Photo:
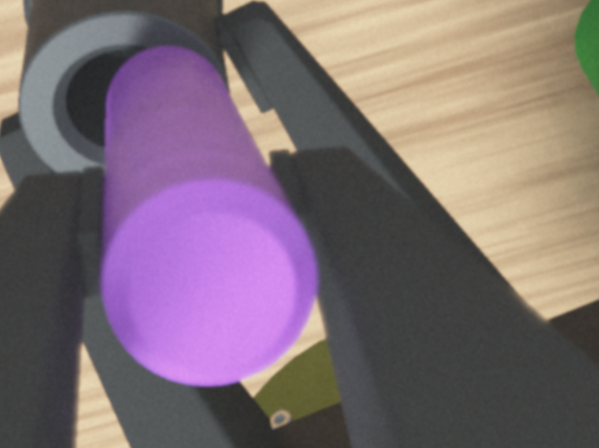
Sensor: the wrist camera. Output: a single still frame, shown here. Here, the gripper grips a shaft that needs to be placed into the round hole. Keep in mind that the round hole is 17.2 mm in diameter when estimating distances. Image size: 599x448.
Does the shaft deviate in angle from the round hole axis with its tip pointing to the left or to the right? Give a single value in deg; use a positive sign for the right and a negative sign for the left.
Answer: -1
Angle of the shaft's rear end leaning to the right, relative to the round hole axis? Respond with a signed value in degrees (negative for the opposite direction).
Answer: 1
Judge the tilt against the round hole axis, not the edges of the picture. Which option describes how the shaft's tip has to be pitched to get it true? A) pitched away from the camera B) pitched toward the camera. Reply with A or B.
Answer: B
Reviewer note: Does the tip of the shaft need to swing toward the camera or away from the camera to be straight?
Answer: The tip needs to swing 20° toward the camera.
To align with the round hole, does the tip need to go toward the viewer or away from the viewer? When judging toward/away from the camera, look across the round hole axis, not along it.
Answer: away
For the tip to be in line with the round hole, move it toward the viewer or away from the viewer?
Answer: away
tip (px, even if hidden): (166, 103)
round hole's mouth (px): (125, 107)
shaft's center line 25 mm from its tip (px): (175, 141)
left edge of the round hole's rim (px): (65, 110)
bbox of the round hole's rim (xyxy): [65, 55, 184, 157]
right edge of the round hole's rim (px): (184, 105)
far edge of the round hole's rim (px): (127, 157)
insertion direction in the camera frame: [-0.06, -0.51, 0.86]
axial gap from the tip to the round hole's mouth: 2.4 mm
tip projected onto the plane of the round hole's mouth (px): (166, 94)
